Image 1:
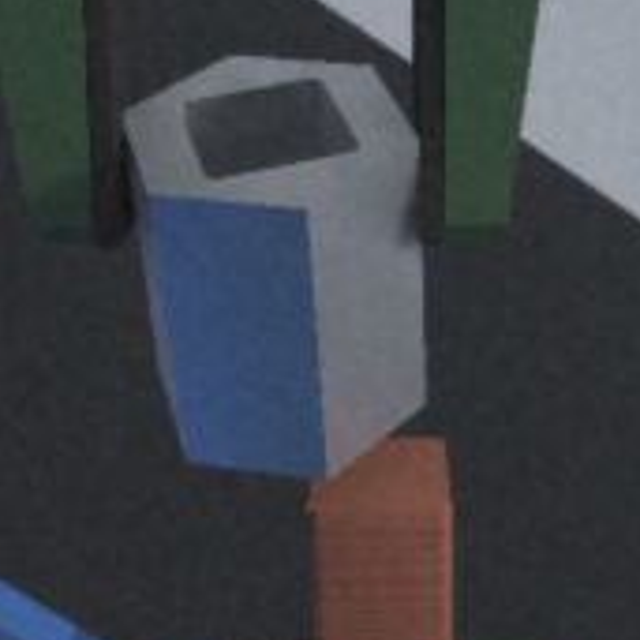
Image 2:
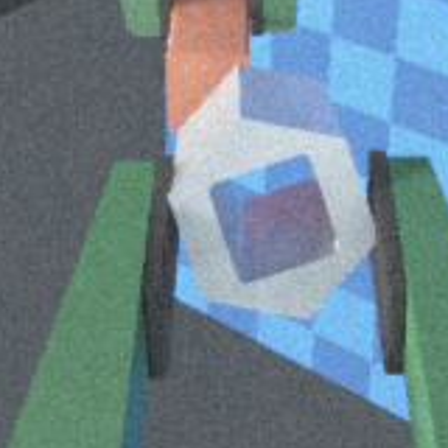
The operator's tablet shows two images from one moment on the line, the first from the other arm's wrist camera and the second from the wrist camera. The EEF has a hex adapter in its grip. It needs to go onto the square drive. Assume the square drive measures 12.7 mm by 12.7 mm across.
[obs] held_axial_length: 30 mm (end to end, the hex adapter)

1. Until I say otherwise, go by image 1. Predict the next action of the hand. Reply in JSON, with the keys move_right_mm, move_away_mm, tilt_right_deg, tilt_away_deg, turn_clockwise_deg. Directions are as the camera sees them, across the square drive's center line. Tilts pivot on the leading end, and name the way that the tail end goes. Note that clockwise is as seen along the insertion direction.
{"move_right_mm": 8.1, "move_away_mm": -6.1, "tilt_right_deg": 2, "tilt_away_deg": 14, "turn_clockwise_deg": 17}
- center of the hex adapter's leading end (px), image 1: (290, 390)
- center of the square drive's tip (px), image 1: (379, 472)
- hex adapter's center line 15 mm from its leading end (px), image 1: (278, 264)
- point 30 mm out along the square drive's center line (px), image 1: (372, 169)
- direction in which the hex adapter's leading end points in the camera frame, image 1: [0.04, 0.82, 0.57]
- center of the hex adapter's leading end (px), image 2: (266, 146)
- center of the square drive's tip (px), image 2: (209, 93)
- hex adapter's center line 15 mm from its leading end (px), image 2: (269, 180)
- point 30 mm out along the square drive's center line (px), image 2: (203, 209)
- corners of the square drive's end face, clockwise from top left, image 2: (165, 56), (250, 54), (252, 130), (169, 132)
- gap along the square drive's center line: 5.7 mm
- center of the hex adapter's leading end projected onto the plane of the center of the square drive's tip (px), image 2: (265, 126)
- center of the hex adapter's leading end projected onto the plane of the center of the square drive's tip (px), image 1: (292, 443)
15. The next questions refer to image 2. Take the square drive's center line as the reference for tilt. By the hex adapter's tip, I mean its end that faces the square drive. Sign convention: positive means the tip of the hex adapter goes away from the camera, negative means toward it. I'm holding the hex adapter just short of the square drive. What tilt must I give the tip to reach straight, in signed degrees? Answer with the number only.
-14
